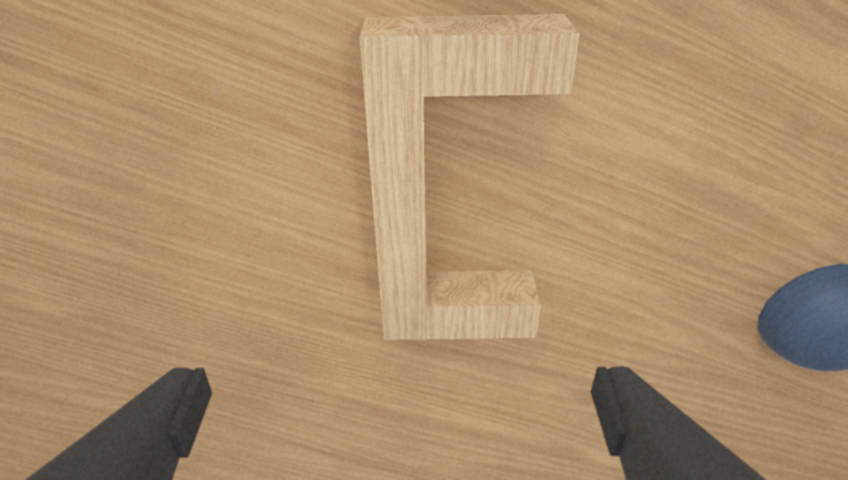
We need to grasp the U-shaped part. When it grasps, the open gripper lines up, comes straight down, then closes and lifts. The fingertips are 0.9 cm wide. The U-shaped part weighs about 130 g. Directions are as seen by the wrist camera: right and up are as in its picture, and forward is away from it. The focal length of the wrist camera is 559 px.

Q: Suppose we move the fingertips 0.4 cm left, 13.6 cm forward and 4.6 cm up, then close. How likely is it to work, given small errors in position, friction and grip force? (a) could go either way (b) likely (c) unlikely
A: a

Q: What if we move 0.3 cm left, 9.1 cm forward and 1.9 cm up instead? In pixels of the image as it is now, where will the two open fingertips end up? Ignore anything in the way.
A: [291, 274] and [516, 273]

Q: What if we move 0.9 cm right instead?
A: [247, 379] and [630, 378]
